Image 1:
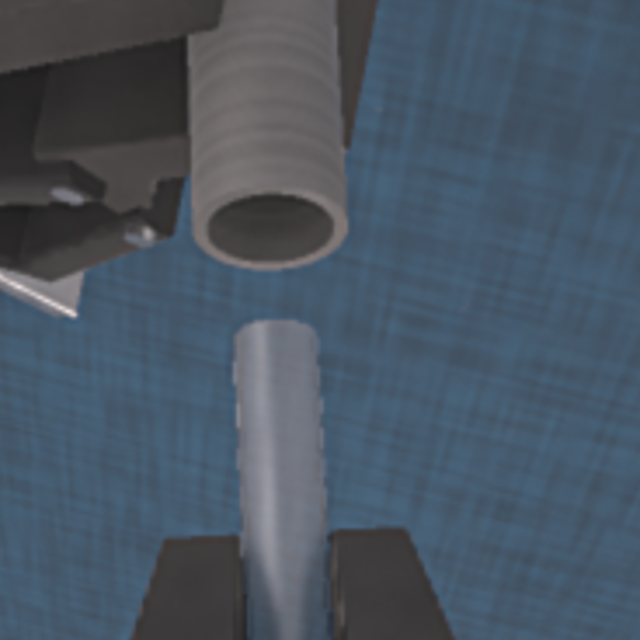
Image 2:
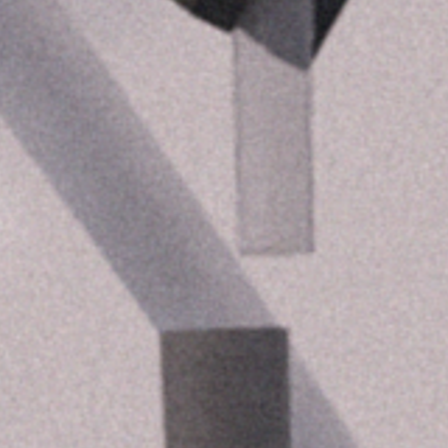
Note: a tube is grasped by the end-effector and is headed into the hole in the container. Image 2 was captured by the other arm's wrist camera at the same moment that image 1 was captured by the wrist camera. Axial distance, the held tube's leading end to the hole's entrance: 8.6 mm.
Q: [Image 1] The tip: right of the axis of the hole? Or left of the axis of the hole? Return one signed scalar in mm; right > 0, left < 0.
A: 0
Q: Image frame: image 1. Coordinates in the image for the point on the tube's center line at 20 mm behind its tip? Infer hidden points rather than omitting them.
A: (284, 512)
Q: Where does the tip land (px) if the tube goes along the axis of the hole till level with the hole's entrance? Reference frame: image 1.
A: (272, 267)
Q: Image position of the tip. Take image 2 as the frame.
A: (275, 252)
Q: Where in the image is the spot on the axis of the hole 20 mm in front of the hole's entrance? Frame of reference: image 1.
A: (278, 407)
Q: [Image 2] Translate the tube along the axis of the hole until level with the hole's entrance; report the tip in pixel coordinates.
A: (277, 327)
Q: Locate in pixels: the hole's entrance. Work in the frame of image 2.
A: (223, 330)
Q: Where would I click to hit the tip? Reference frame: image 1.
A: (275, 338)
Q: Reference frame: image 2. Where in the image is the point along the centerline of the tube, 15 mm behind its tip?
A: (273, 116)
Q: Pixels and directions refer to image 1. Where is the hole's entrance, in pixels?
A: (270, 230)
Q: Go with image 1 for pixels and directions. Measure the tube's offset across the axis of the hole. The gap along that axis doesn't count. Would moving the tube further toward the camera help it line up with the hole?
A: Yes
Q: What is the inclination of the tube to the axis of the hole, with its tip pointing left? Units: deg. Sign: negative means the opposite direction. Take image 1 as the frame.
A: 0
